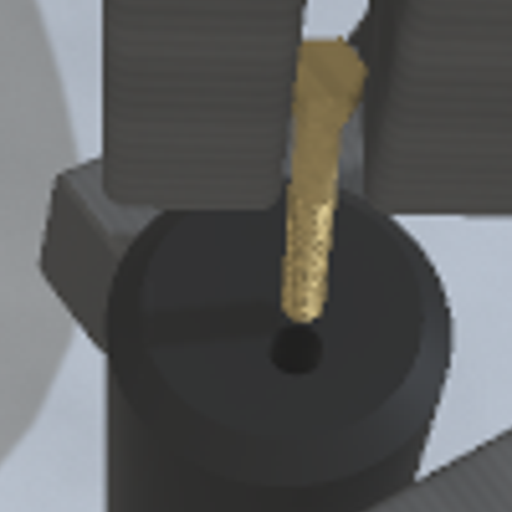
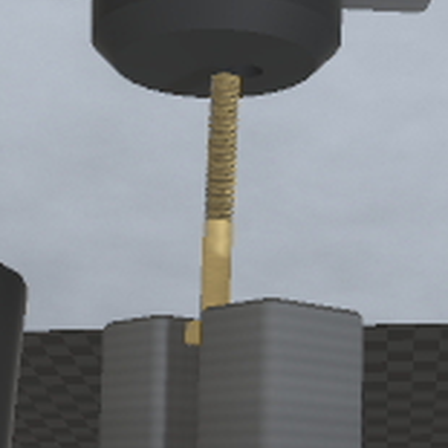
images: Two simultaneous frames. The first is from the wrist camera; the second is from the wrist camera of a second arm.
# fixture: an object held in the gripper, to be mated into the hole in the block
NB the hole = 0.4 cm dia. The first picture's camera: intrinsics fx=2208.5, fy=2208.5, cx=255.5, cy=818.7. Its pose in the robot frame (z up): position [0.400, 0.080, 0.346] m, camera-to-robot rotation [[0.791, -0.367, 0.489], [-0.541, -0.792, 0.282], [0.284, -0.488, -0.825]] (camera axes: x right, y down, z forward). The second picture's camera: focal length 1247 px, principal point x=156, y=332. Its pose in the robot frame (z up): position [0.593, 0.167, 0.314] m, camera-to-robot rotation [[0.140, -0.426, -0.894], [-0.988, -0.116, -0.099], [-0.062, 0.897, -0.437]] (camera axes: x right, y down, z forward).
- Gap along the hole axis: 1.5 mm
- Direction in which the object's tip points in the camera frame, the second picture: [0.05, -0.99, 0.10]
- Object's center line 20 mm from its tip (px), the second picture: x=215, y=275
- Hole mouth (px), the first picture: x=295, y=349
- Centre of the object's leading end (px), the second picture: x=225, y=77
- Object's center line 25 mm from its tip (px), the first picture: x=321, y=89
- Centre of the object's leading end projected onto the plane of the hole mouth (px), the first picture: x=300, y=314
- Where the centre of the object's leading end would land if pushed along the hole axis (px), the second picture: x=225, y=63
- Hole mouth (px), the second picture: x=244, y=71
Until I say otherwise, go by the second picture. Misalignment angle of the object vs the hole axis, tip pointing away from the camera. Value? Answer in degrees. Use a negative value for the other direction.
-2
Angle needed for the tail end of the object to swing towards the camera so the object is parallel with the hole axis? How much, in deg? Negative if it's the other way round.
2
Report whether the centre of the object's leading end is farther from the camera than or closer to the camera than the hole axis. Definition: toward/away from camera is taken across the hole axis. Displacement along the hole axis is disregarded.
Closer
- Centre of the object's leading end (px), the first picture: x=302, y=303
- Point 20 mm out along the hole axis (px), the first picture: x=322, y=191
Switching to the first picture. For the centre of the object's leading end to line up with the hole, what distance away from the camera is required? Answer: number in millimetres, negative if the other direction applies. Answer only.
-2.9
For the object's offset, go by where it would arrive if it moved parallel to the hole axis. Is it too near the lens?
No
